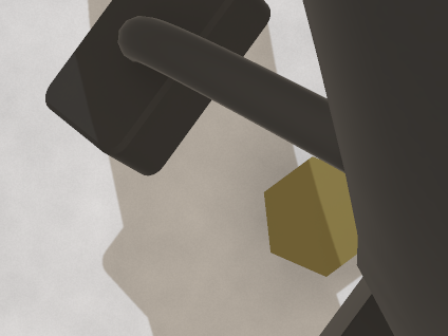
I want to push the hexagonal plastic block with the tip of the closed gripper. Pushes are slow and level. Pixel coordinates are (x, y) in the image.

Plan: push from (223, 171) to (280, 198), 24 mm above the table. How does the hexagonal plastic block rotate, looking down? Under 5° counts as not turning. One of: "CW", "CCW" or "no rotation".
no rotation
